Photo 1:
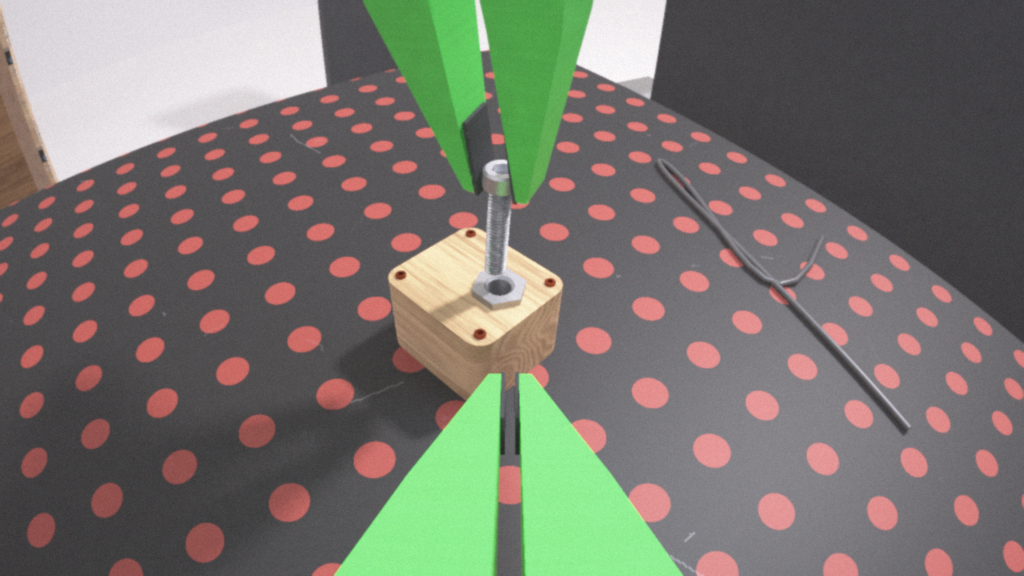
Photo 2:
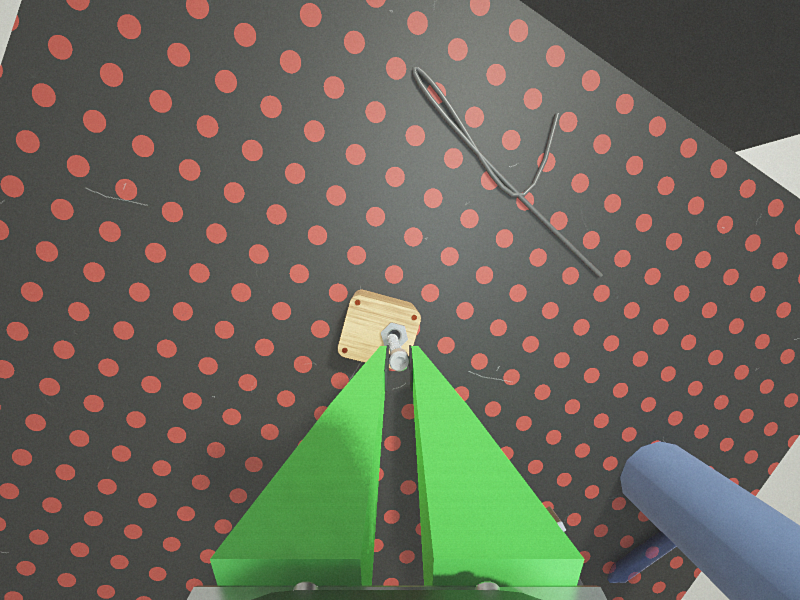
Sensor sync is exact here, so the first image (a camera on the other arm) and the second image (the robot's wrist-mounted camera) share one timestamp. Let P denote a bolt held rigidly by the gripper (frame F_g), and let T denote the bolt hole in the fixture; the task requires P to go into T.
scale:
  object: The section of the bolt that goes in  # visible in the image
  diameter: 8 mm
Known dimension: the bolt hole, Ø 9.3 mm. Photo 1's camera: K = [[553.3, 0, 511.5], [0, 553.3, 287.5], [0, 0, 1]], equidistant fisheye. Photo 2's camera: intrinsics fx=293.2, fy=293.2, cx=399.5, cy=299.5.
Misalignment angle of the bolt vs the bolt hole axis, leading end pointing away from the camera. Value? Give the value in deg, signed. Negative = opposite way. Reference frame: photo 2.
-2

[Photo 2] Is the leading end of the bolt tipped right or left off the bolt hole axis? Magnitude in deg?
3 degrees left

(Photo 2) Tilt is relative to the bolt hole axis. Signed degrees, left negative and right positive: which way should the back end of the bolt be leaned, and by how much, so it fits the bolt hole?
-3°
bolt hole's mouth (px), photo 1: (499, 285)
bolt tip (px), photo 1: (494, 269)
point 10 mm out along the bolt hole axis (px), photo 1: (500, 264)
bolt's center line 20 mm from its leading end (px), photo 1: (497, 227)
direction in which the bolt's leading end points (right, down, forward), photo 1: [-0.07, 0.71, 0.70]
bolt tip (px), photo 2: (392, 338)
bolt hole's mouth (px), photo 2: (394, 336)
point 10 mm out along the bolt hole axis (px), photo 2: (395, 340)
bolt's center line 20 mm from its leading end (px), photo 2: (395, 348)
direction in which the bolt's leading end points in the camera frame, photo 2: [-0.13, -0.18, 0.98]
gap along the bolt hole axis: 6.7 mm
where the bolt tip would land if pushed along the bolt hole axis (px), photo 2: (391, 336)
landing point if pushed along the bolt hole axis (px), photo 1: (494, 283)
